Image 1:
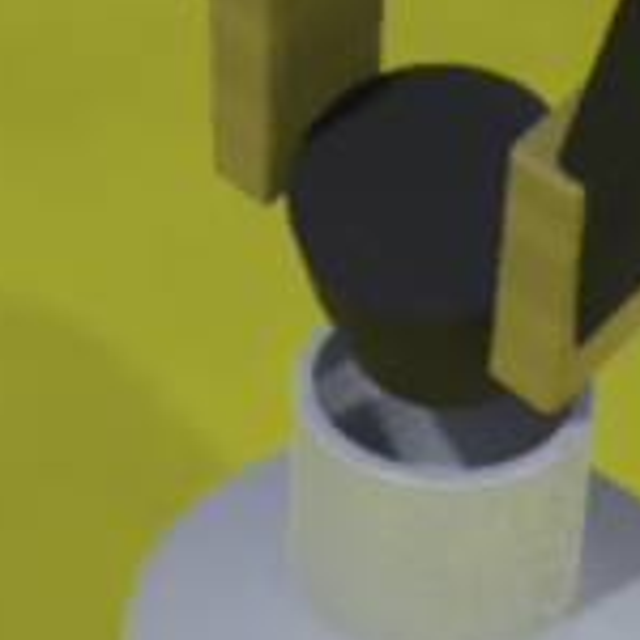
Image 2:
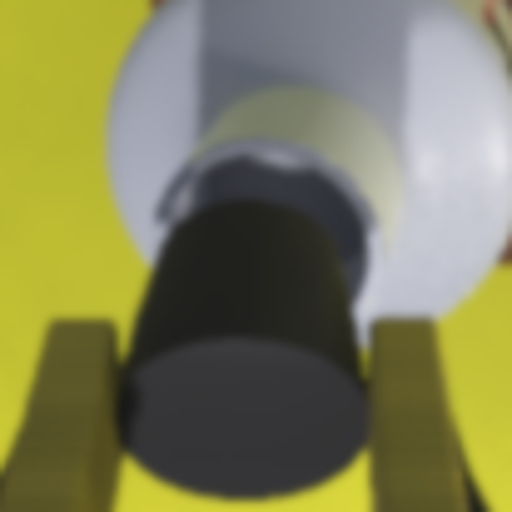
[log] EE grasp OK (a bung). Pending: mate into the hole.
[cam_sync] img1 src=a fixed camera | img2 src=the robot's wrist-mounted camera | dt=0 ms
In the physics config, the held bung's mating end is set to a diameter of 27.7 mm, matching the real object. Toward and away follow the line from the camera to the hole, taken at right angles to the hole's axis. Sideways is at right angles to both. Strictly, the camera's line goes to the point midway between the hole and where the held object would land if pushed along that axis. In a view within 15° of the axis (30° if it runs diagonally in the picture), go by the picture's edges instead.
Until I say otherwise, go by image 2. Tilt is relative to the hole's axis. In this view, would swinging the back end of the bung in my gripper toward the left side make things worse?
No

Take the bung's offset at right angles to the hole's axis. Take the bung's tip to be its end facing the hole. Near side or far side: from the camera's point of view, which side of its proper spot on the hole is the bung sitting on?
Near side

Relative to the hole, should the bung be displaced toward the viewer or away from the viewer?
Away from the viewer

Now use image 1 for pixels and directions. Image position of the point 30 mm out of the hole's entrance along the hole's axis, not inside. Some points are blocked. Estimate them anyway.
(457, 158)

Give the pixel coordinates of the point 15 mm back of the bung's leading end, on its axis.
(441, 240)

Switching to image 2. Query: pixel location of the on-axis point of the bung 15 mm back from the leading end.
(245, 356)

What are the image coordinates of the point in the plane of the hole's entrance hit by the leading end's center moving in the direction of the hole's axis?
(261, 243)

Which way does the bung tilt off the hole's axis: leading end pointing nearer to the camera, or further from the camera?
Nearer

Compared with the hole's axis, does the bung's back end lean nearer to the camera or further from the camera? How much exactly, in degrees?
16 degrees further

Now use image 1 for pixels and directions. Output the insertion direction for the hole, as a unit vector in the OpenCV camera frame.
[0.00, 0.80, 0.60]

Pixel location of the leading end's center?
(451, 308)

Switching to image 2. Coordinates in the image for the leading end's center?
(248, 268)

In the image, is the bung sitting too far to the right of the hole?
No

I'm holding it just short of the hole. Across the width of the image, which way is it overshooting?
To the left.

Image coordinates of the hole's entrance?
(266, 252)

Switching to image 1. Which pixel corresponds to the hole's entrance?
(444, 379)

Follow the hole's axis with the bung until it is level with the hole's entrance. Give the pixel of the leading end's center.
(447, 371)
